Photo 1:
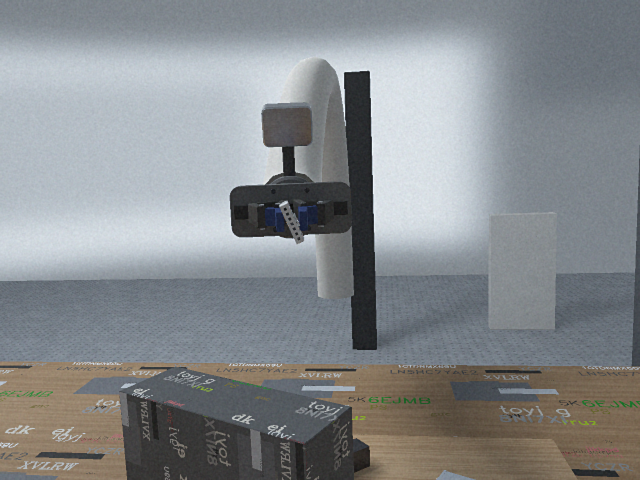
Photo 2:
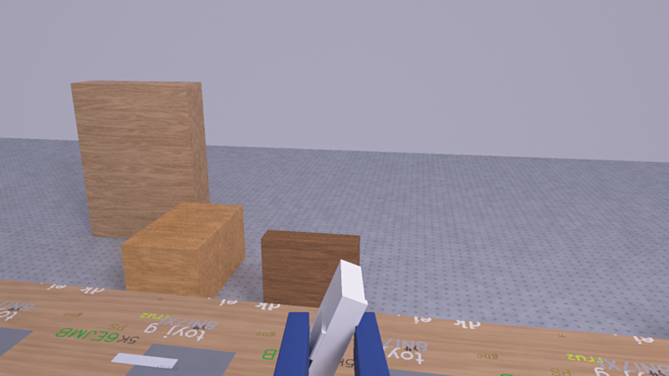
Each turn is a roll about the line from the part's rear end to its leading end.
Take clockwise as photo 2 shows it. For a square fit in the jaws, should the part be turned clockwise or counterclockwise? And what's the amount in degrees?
counterclockwise, 22°

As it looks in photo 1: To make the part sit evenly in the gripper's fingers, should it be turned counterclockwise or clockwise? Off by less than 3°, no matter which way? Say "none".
clockwise

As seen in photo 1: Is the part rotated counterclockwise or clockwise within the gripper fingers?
counterclockwise

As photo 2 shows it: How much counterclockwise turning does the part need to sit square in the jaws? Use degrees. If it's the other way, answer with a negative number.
22
